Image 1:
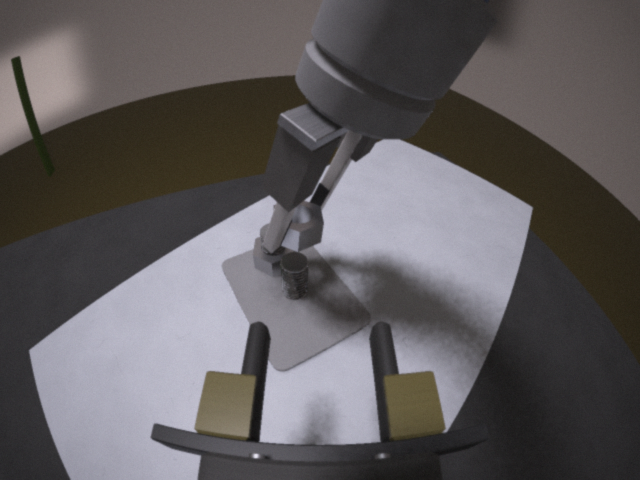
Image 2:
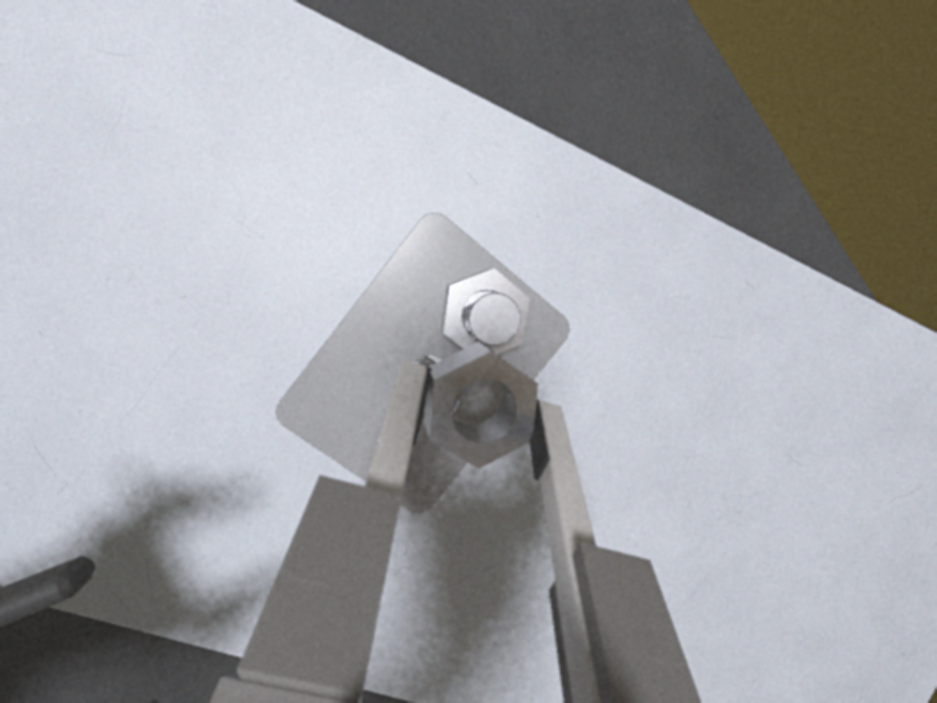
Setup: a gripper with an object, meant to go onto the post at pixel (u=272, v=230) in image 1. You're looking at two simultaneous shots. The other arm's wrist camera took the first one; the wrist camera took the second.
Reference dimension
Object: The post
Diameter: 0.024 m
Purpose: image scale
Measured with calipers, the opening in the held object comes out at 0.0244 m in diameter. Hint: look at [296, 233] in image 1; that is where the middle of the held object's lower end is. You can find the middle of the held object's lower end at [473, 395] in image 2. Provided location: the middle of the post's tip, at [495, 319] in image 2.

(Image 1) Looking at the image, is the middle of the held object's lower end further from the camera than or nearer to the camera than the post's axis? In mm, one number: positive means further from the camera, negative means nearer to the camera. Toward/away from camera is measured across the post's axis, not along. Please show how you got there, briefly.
Leading end at [296, 233], post at [272, 230]
Gap along the axis ≈ 16.7 mm
Pushed straight on, it lands at [296, 247]
Its miss has a component of 18.2 px nearer to the camera
Scale that way ≈ 0.78 px/mm
Offset = 18.2 / 0.78 = 23.3 mm
So: -23.3

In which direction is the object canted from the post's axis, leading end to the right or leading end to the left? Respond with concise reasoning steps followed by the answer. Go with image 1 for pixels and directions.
Leading end at [296, 233]
20 mm back along its center line: [297, 214]
If it were straight, that would be at [296, 214]
The difference has a component of 1.5 px to the right
At about 1.28 px/mm, that's 1.5 / 1.28 = 1.2 mm
Its tail end leans asin(1.2 / 20) = 3° that way, so its leading end points to the left
So: Left

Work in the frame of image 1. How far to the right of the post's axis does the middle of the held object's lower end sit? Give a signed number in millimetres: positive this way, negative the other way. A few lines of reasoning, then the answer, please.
Leading end at [296, 233], post at [272, 230]
Gap along the axis ≈ 16.7 mm
Pushed straight on, it lands at [296, 247]
Its miss has a component of 23.6 px to the right
Scale that way ≈ 1.12 px/mm
Offset = 23.6 / 1.12 = 21.1 mm
So: 21.1
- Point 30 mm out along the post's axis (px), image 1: [270, 204]
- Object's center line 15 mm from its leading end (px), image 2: [481, 407]
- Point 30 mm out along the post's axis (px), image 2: [510, 326]
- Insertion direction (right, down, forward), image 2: [-0.13, -0.15, 0.98]
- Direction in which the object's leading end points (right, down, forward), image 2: [-0.19, -0.19, 0.96]
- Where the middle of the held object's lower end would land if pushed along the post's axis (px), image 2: [468, 386]

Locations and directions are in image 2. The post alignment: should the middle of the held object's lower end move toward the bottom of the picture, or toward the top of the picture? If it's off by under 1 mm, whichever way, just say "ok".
Up

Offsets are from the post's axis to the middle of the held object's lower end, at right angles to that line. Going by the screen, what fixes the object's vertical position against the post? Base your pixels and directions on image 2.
Bring it higher
